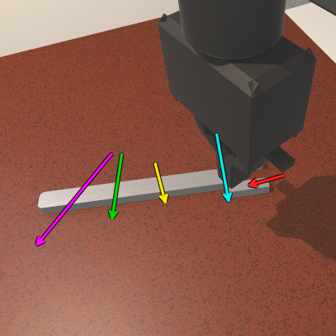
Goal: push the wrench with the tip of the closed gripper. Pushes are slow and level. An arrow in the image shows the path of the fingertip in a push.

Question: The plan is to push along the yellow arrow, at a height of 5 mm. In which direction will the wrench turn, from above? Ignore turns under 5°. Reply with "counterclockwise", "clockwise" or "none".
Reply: counterclockwise
